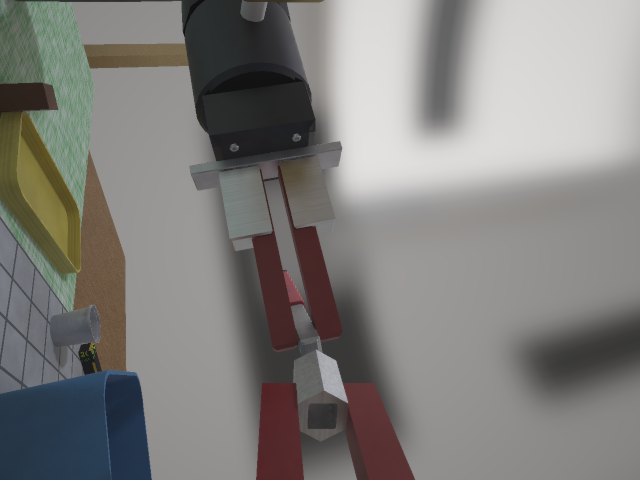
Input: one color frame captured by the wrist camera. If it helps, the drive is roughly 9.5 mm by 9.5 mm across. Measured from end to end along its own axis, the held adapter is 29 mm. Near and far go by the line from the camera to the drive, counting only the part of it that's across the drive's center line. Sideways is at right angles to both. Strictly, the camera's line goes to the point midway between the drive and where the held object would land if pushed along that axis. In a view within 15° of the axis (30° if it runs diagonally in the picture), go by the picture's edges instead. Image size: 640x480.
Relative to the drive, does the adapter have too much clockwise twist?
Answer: Yes.
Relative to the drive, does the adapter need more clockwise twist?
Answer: No.
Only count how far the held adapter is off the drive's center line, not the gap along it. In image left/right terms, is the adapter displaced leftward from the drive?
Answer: Yes
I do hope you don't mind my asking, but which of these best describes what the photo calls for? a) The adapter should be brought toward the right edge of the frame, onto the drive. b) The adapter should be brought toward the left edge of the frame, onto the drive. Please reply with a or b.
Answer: a
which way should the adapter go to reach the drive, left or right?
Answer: right
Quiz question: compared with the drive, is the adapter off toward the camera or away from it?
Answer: Away from it
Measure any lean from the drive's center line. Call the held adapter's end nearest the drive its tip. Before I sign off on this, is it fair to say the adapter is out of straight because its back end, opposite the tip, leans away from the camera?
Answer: Yes
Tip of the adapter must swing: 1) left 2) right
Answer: 1
